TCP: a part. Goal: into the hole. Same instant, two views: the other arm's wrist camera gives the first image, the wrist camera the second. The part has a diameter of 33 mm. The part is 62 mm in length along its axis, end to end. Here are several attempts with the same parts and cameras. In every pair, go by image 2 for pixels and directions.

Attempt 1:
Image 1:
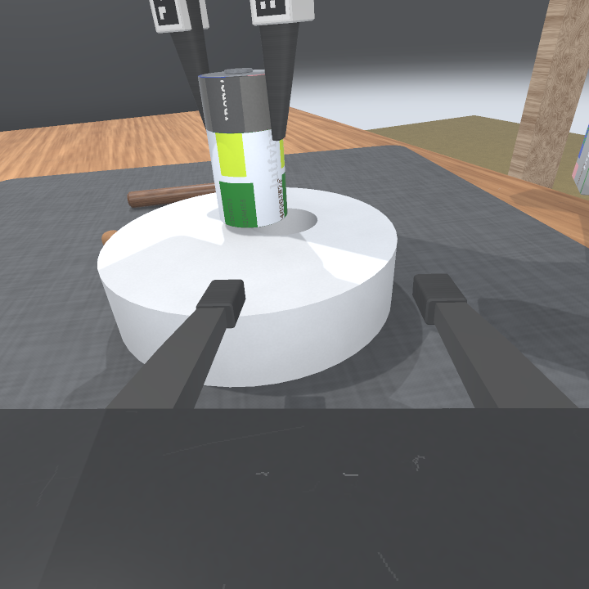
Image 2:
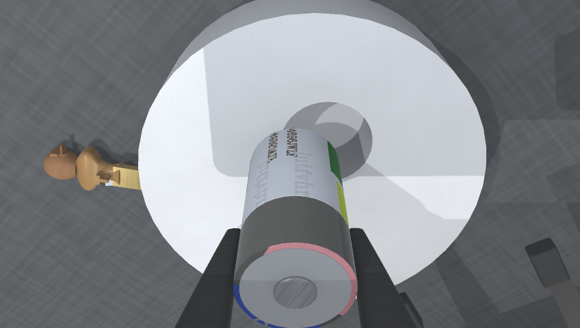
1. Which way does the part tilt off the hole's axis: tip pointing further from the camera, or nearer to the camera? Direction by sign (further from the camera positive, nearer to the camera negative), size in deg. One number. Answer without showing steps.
0.0
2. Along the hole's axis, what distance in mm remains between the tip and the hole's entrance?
3.7 mm

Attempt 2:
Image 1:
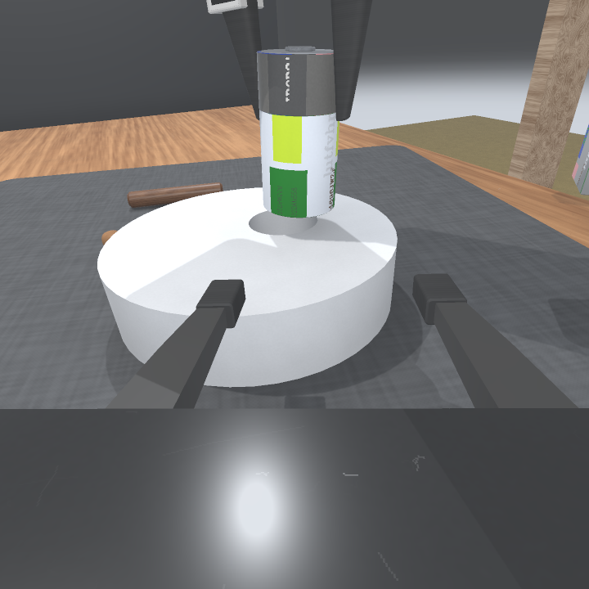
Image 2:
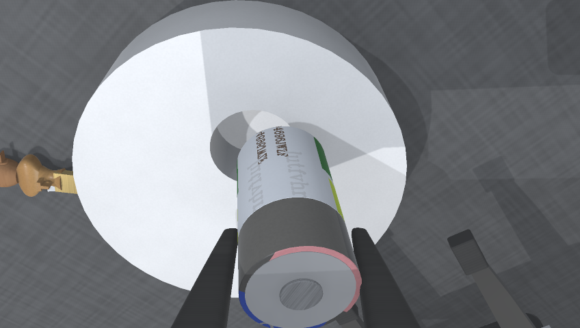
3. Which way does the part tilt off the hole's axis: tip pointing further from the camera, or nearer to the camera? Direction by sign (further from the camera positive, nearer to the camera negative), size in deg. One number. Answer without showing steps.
0.4
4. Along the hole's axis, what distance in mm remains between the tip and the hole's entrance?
10.4 mm

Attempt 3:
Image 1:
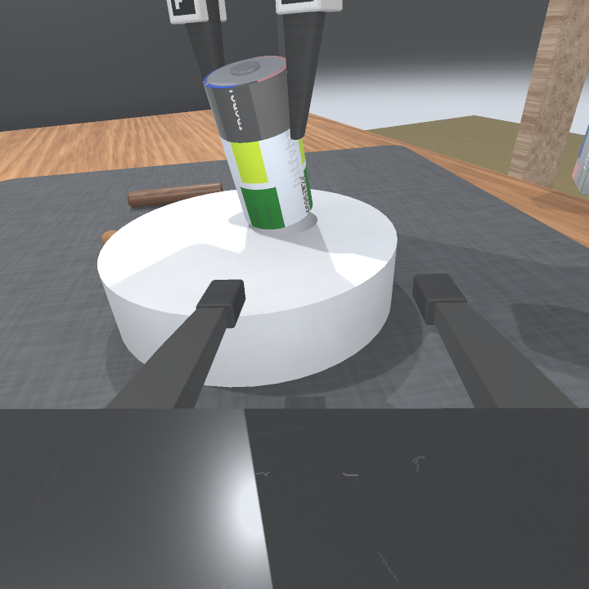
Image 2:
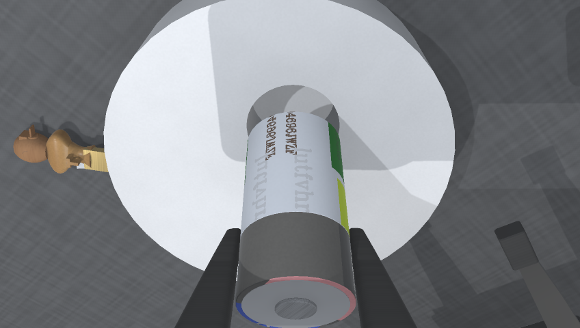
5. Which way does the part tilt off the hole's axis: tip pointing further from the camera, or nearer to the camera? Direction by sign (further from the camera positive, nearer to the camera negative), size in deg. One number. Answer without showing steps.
-13.9
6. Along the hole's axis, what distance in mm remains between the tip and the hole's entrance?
7.1 mm

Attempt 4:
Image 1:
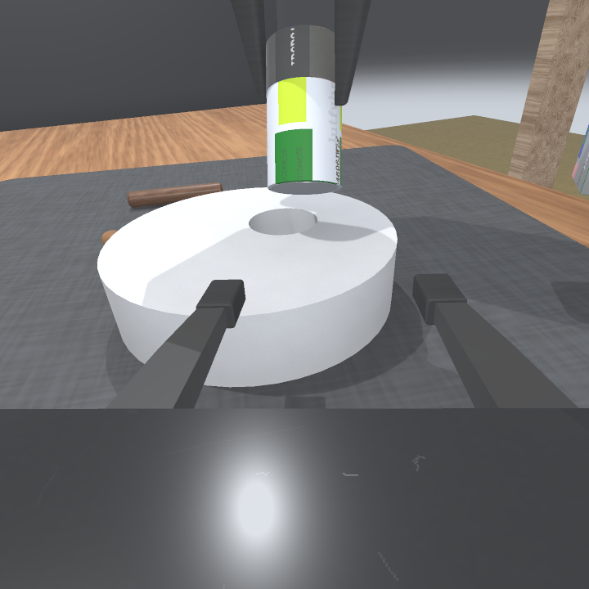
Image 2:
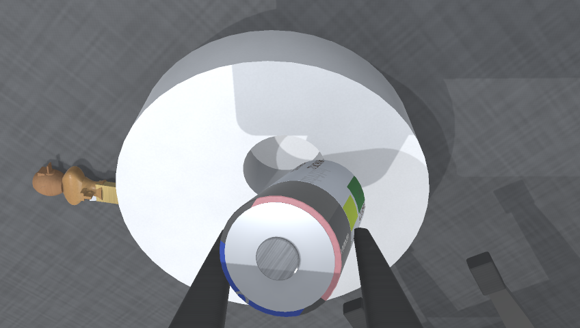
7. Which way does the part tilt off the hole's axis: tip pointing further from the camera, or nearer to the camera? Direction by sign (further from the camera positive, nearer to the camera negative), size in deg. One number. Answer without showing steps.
25.6
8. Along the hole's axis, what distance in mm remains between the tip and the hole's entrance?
18.5 mm

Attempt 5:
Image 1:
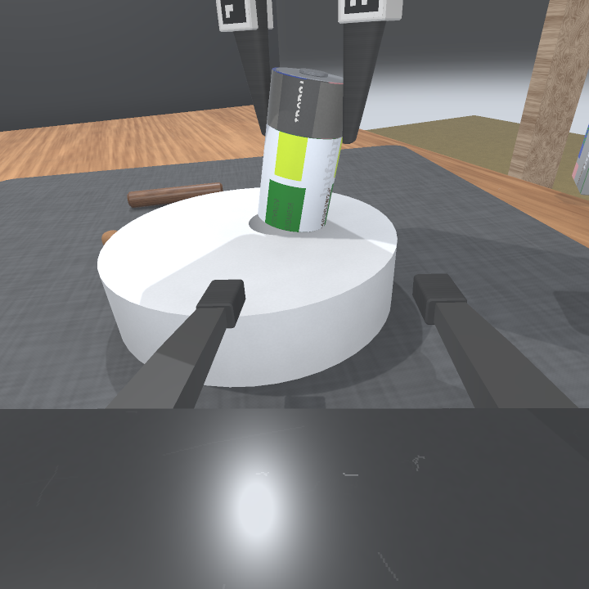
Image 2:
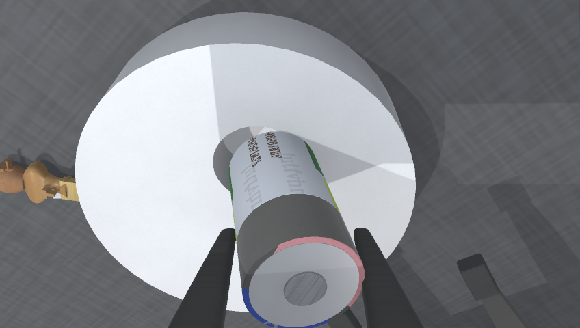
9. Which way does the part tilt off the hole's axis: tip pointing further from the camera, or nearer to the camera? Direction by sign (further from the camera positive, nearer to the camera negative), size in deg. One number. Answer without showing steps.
5.7
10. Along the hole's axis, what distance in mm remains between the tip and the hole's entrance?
3.1 mm

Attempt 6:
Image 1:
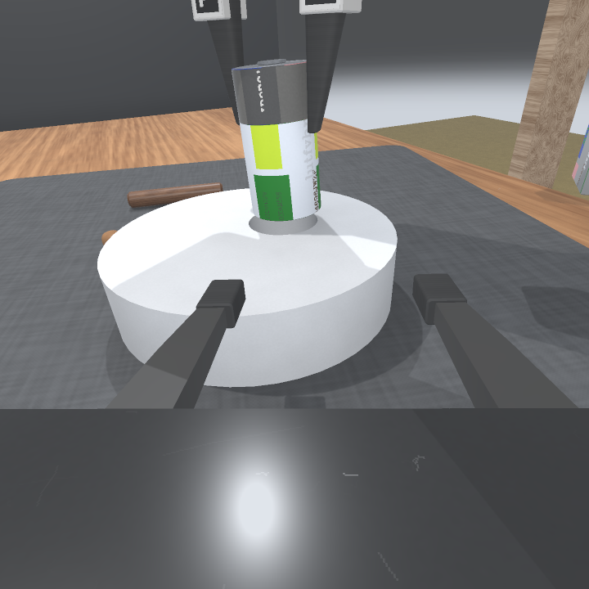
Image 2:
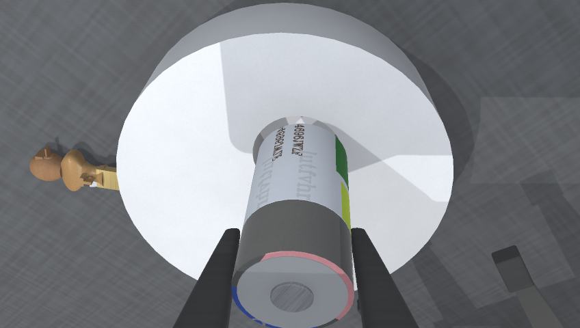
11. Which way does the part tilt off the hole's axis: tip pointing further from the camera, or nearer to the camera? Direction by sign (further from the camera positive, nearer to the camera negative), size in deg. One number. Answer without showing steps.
-1.0
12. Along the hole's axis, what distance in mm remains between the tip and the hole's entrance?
6.2 mm
